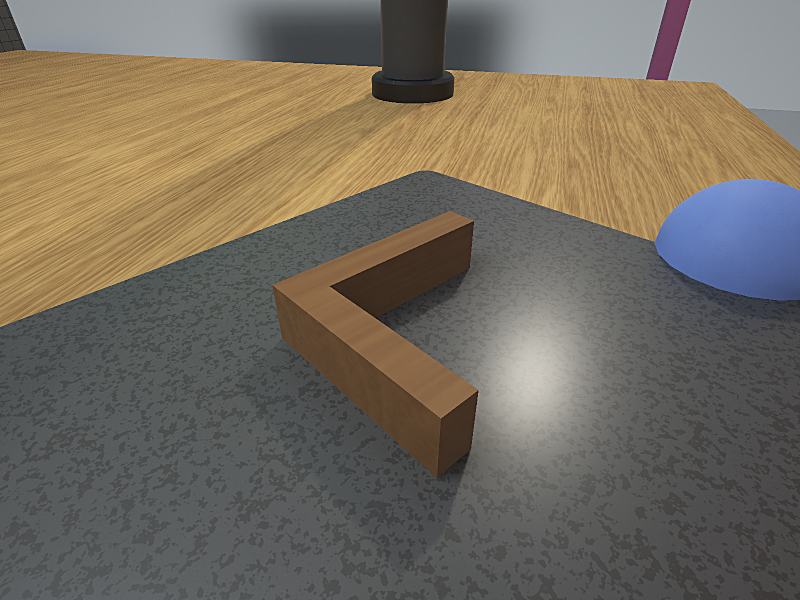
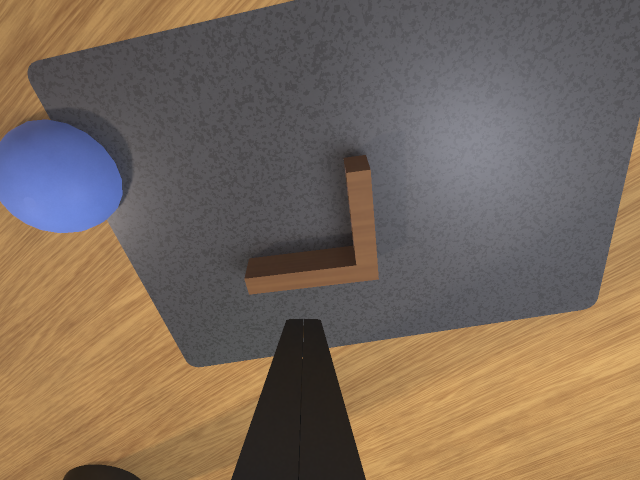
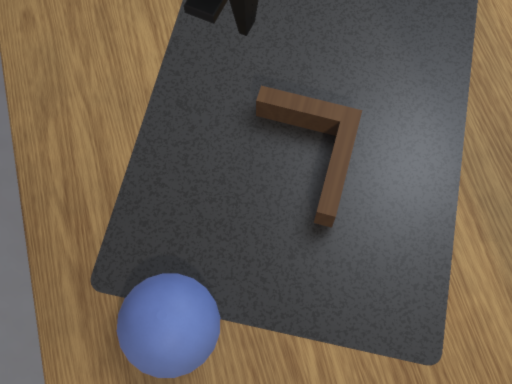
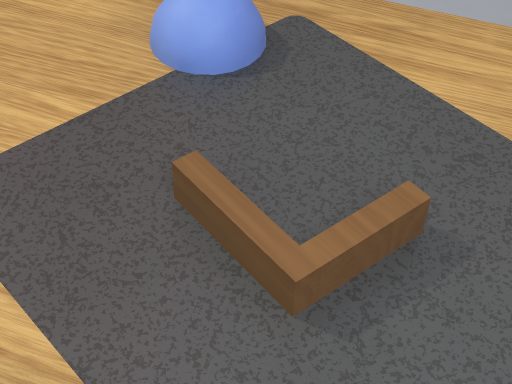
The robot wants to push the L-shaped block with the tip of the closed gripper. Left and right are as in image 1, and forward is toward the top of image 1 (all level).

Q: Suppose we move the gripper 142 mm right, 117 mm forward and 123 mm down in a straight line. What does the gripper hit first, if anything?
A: The dome
